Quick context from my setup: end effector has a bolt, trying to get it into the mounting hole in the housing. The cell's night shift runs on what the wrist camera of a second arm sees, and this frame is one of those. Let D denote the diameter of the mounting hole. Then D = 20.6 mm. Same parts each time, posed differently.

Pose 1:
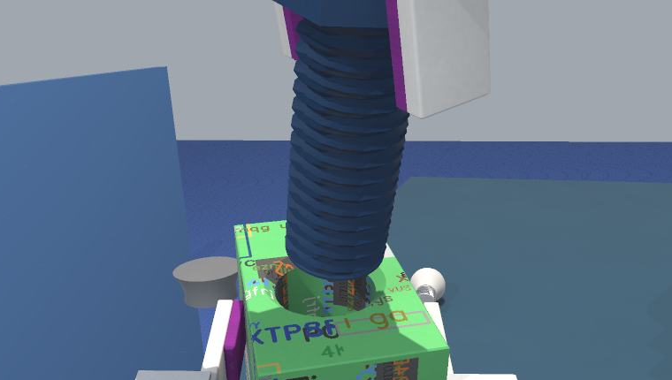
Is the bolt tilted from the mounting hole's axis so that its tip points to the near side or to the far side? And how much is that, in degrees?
Far side, 10.1°

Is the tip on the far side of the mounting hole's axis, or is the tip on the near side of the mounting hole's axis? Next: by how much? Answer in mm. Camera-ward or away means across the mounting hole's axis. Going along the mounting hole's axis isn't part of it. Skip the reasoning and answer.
Near side, 1.6 mm

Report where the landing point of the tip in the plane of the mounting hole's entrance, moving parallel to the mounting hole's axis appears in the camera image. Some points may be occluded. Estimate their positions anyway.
(334, 284)

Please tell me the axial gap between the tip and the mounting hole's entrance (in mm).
8.2 mm

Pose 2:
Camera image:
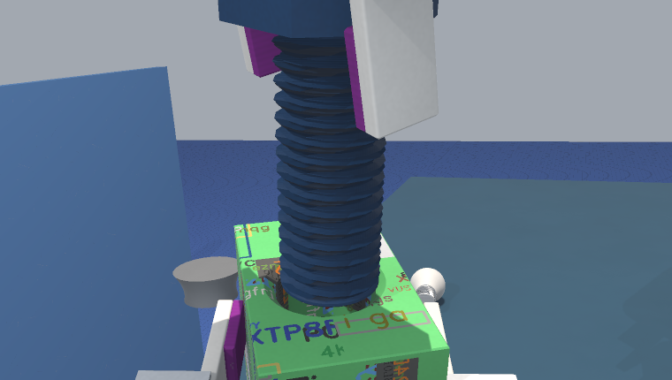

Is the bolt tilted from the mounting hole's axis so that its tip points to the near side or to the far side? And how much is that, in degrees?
Near side, 0.4°

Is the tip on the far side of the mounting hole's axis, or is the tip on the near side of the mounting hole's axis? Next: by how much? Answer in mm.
Near side, 2.9 mm

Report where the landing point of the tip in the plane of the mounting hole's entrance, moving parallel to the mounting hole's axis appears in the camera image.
(329, 288)

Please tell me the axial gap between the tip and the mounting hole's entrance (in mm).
1.8 mm

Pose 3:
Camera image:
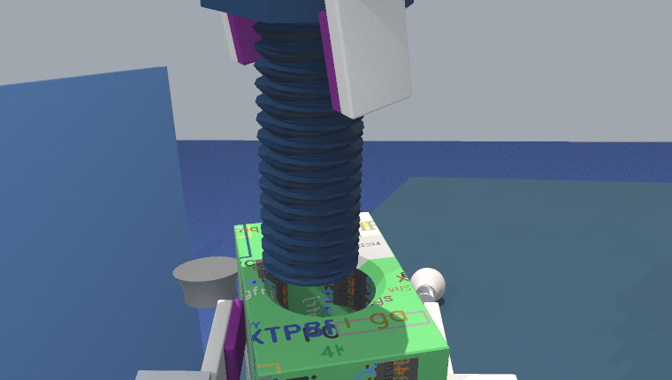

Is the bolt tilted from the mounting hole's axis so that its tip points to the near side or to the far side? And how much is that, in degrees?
Far side, 0.3°

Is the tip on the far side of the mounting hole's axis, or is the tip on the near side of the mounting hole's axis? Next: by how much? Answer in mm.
Far side, 2.2 mm

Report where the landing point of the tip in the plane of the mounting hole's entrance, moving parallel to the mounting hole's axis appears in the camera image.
(310, 275)

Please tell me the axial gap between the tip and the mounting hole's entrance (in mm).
3.2 mm

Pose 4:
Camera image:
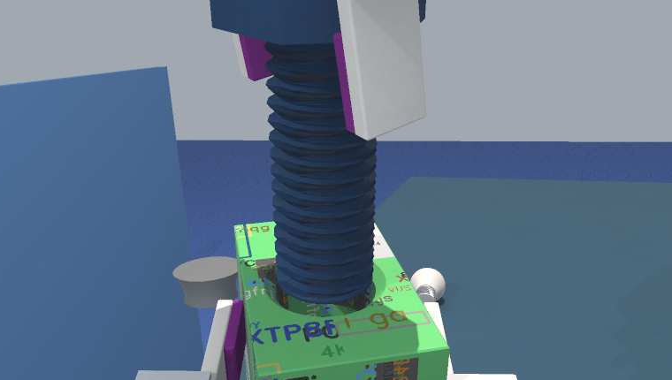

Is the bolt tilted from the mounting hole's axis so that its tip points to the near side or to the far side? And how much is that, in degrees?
0.0°

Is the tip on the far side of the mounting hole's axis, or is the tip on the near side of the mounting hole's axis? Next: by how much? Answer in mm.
0.0 mm

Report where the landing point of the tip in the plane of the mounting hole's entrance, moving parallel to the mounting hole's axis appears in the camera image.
(325, 280)

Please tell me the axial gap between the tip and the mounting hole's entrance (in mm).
0.5 mm

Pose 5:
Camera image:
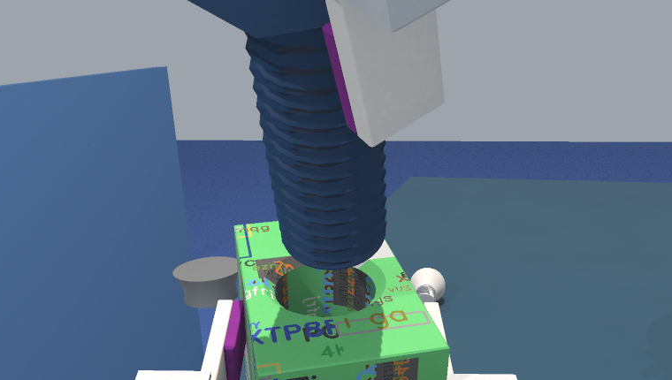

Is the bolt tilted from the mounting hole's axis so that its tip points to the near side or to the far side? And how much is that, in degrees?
Far side, 18.4°

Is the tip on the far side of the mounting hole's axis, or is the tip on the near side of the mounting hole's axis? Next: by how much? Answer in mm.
Near side, 5.1 mm

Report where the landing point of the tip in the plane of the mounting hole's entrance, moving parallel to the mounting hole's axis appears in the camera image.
(334, 294)

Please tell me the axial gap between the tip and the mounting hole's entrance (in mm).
13.8 mm

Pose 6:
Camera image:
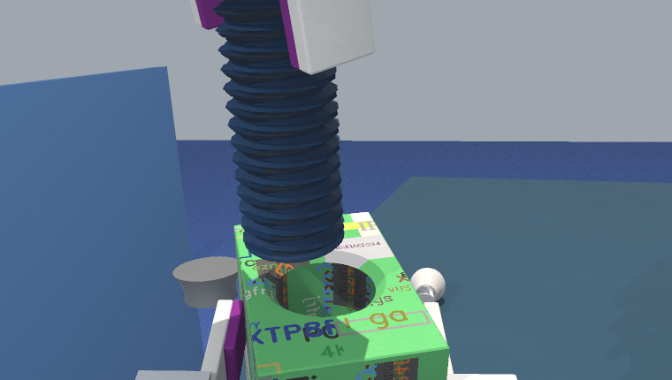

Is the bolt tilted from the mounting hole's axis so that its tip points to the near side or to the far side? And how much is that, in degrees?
Near side, 0.9°

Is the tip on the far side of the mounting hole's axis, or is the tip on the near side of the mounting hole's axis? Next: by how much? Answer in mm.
Near side, 0.9 mm

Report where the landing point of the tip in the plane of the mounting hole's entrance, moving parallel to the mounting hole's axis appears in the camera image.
(296, 283)

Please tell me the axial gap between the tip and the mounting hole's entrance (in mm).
10.2 mm

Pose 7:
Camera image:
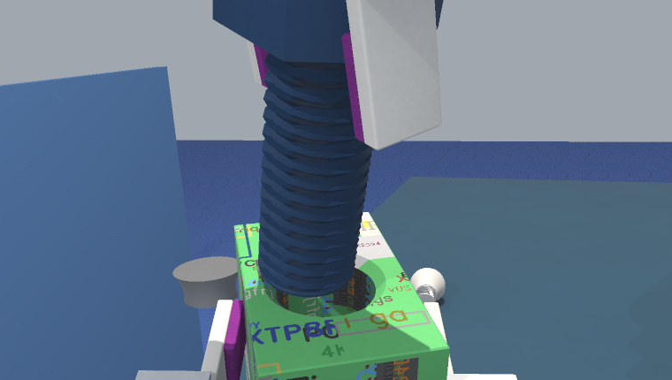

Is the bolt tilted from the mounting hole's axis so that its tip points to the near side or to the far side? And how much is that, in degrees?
Far side, 9.0°

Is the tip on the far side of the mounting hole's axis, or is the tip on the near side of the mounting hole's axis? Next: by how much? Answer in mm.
Far side, 1.8 mm

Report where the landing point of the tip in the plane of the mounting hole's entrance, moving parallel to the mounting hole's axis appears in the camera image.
(306, 276)

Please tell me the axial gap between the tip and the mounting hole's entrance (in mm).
2.3 mm

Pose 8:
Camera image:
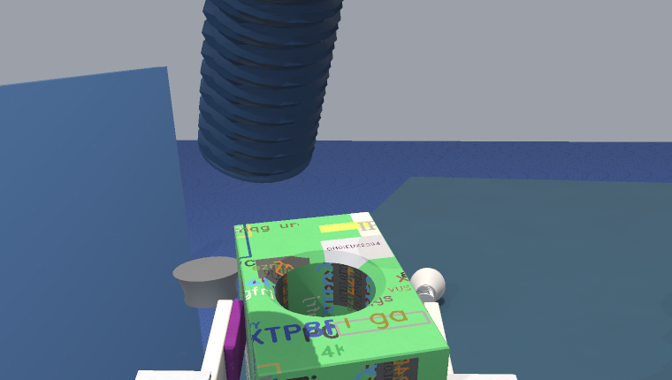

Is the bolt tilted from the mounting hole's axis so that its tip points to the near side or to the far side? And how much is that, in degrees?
Far side, 16.7°

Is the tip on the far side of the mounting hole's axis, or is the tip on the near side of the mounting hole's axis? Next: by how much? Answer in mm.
Near side, 6.4 mm

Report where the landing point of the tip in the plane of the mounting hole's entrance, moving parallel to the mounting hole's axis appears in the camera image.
(265, 301)

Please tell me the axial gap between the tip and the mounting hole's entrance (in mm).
31.2 mm
